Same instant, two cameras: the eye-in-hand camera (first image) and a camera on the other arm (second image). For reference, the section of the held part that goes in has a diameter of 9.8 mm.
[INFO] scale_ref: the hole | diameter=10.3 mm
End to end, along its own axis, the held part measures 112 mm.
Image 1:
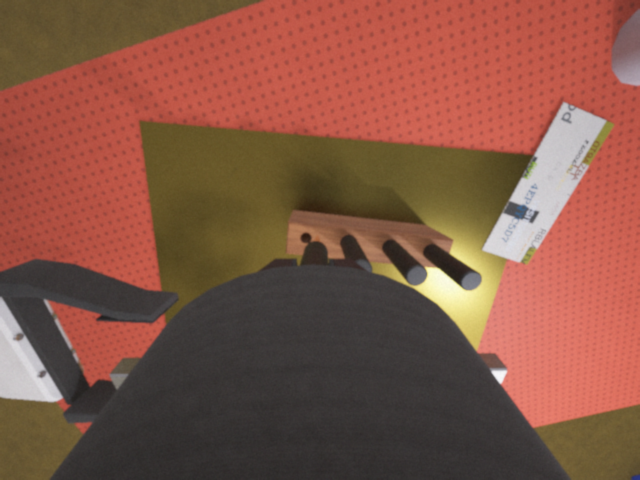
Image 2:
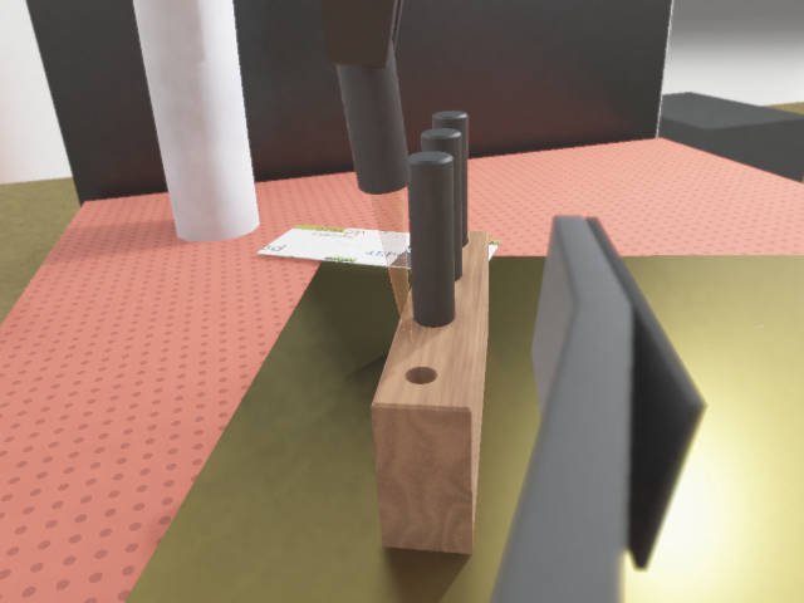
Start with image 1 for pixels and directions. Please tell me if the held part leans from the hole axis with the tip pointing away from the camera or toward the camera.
away
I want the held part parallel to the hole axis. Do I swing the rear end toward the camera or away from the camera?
away
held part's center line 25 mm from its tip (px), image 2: (398, 271)
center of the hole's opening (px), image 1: (306, 238)
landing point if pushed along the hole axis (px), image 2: (410, 358)
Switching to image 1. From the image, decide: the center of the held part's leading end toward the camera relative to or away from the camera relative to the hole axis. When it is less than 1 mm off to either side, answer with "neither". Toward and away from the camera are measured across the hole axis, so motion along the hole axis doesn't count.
toward
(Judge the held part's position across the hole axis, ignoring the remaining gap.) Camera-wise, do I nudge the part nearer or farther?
farther
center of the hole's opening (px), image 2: (421, 375)
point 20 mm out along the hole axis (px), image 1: (305, 245)
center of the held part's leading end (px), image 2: (409, 341)
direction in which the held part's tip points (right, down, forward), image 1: [0.01, -0.21, 0.98]
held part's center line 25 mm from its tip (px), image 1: (316, 242)
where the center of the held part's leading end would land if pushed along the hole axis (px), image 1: (317, 234)
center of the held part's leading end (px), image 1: (317, 236)
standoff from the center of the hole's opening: 6.6 mm
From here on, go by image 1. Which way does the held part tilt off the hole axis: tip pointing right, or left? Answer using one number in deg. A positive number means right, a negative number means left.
2
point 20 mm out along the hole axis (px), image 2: (418, 318)
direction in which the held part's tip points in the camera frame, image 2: [0.14, 0.88, 0.45]
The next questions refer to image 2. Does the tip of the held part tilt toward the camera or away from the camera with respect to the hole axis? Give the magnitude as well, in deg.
away, 2 deg
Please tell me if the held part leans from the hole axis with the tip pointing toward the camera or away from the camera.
away
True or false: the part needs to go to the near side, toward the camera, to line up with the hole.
True
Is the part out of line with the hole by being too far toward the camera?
No
